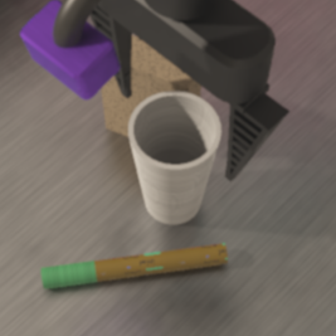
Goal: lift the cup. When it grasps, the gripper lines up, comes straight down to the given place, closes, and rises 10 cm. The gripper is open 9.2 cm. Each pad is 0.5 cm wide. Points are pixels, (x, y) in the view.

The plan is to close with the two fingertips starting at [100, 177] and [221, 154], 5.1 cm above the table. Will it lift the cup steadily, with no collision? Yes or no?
Yes
